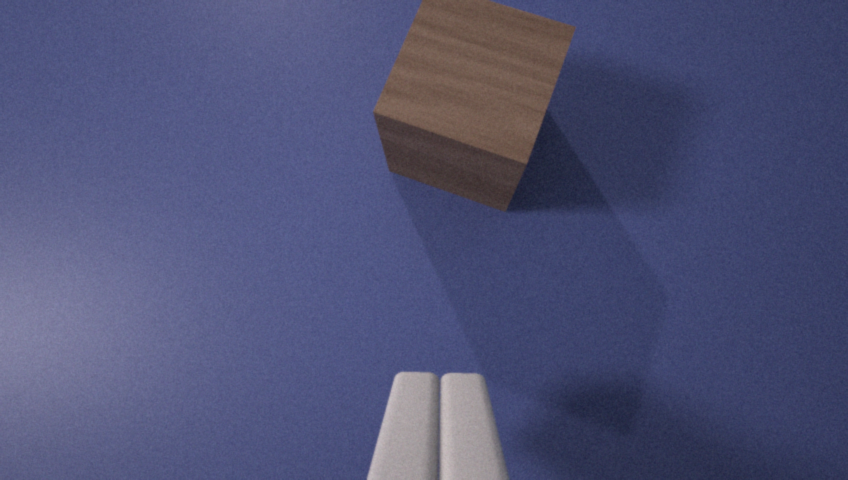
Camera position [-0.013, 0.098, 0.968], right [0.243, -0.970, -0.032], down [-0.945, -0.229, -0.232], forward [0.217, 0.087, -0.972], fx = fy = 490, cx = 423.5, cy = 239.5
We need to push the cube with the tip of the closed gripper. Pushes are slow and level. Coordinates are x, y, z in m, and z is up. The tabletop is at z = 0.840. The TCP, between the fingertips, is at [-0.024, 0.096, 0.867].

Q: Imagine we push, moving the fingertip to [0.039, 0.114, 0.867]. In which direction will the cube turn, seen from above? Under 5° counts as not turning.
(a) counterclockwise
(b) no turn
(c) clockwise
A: c

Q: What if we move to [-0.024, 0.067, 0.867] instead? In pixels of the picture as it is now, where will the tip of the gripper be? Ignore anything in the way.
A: [587, 456]

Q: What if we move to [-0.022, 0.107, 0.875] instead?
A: [380, 394]

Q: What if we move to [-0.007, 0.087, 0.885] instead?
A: [518, 334]

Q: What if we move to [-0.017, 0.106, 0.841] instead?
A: [407, 363]

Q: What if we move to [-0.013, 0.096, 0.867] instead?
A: [453, 356]
